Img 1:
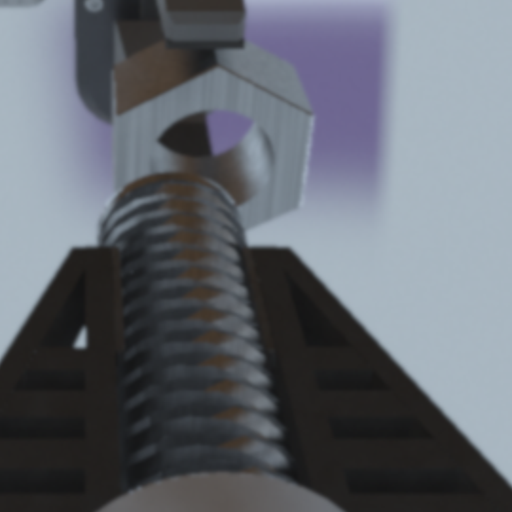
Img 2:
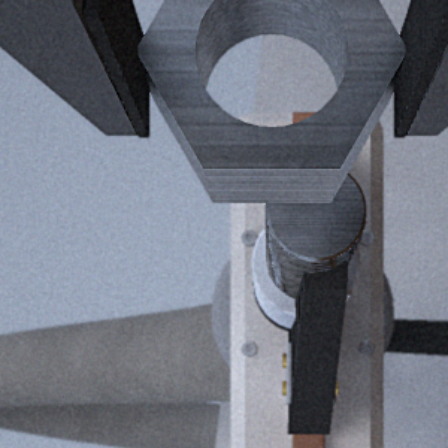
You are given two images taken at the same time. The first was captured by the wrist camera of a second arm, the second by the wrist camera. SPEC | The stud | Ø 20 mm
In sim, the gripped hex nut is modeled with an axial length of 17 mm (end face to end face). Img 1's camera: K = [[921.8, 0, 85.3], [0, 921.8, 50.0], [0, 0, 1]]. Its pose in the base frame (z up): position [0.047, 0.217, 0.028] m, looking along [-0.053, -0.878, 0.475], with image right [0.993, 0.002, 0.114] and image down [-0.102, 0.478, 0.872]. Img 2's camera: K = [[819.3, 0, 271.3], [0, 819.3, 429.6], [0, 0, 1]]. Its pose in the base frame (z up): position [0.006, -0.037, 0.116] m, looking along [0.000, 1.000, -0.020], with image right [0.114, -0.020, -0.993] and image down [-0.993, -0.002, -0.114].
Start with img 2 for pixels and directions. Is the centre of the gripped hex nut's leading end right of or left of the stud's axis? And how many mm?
Left, 9.4 mm
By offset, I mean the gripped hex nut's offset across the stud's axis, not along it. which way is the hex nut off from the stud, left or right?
left
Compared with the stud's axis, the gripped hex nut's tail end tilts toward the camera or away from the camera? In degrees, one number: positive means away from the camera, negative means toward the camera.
0
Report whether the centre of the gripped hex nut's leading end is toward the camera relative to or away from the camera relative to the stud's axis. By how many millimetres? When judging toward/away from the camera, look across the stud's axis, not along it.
Away, 8.9 mm
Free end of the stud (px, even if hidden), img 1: (169, 227)
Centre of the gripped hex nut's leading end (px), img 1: (211, 162)
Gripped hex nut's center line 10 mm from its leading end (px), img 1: (204, 130)
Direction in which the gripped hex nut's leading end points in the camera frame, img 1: [0.00, 0.46, -0.89]
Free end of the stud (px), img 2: (316, 210)
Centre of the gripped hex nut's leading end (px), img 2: (271, 100)
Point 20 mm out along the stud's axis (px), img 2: (323, 178)
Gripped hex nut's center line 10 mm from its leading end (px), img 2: (271, 72)
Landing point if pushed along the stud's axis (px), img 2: (271, 159)
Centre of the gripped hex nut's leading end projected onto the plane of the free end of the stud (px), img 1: (235, 276)
